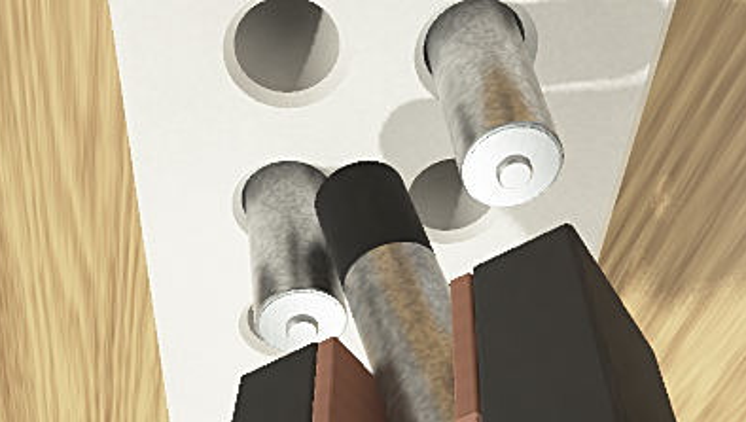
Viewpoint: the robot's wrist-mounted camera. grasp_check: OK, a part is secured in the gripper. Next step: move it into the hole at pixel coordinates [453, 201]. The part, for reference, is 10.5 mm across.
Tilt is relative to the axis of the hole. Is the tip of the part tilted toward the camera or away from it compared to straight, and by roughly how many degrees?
Toward the camera, 3°

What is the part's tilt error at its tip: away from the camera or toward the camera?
The tip is off by 3° toward the camera.

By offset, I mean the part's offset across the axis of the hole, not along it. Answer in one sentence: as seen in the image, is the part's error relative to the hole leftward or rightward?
Its error is leftward.

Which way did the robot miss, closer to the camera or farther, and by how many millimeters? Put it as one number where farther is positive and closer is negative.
-12.1 mm

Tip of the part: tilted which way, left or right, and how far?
8° to the left

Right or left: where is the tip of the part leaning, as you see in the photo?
left
